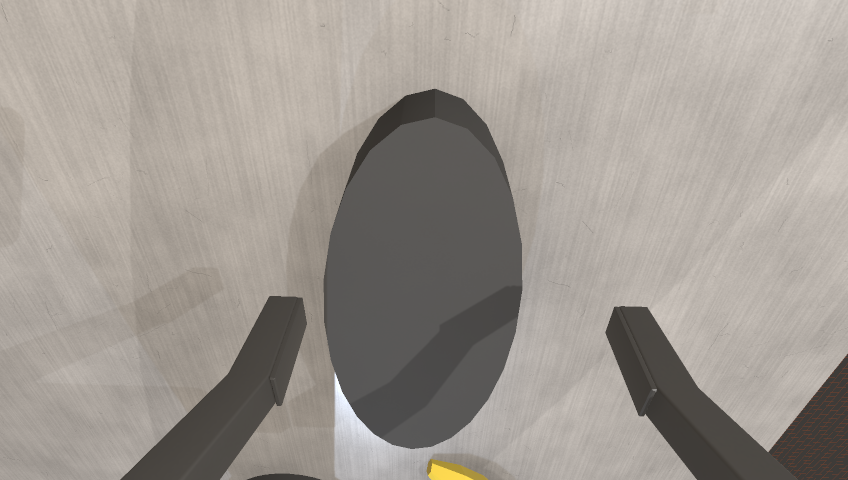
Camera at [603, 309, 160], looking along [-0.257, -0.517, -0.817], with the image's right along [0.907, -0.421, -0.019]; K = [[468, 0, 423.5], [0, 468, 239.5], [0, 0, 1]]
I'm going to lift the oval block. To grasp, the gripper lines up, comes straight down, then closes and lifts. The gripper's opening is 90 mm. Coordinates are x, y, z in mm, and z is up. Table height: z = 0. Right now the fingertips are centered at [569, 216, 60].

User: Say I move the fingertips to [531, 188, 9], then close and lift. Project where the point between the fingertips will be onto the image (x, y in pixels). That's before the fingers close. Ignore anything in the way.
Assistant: [396, 301]

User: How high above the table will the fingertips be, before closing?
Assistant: 9 mm

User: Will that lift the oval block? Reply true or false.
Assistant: false

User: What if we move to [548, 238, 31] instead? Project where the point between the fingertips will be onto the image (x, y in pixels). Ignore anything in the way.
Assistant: [371, 227]

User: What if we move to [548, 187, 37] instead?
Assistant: [433, 339]

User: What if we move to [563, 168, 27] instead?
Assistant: [484, 340]

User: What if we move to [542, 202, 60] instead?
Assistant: [398, 367]

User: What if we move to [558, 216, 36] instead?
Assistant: [425, 274]

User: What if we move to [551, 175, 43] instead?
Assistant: [452, 368]

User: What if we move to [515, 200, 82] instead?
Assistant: [315, 452]
